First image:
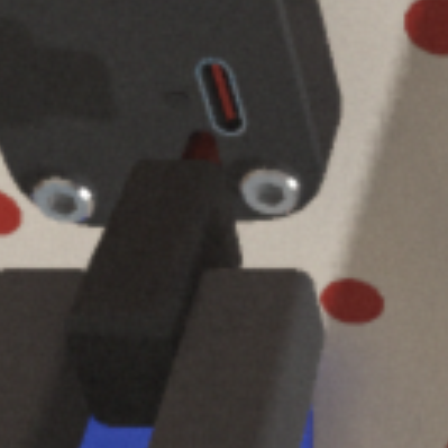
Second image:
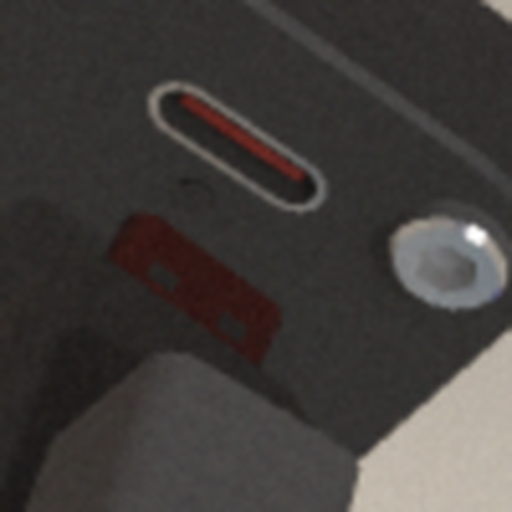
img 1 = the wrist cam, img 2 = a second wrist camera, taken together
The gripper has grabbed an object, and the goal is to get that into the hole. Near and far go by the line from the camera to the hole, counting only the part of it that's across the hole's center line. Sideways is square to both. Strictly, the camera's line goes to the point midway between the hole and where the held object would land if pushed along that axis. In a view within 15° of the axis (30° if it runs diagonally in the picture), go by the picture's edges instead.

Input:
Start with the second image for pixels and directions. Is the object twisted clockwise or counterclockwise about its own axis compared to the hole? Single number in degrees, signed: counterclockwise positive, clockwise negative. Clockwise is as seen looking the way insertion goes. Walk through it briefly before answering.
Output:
Across its leading end, its midline runs from (129, 214) to (278, 324)
Matched to the hole, that would run from (126, 217) to (281, 321)
So it's rolled about 3° clockwise
Final answer: -3
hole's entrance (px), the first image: (221, 97)
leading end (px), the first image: (208, 165)
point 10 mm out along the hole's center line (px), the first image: (195, 163)
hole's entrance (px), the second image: (239, 148)
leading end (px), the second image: (205, 270)
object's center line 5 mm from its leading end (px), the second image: (169, 339)
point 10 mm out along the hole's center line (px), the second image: (177, 280)
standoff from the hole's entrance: 9.4 mm
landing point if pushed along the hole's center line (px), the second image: (261, 146)
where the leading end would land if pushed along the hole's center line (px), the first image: (232, 102)
